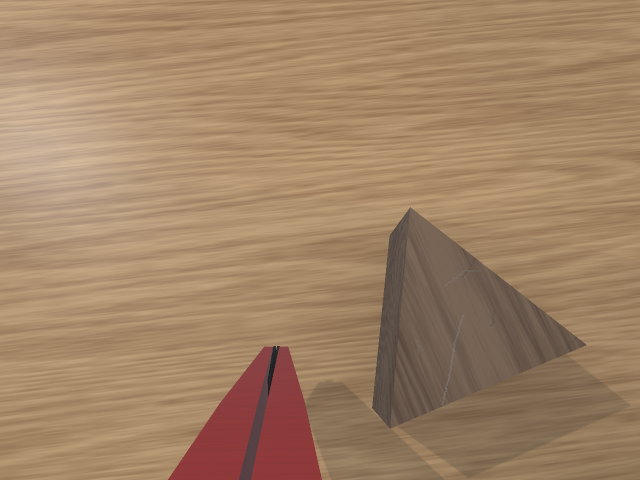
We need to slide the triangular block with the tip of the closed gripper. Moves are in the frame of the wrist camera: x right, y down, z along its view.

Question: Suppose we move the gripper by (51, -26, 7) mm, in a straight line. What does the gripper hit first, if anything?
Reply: The triangular block

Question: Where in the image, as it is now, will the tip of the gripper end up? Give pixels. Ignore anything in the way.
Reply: (453, 270)

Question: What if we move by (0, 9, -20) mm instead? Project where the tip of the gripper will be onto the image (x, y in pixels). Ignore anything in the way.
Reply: (268, 427)
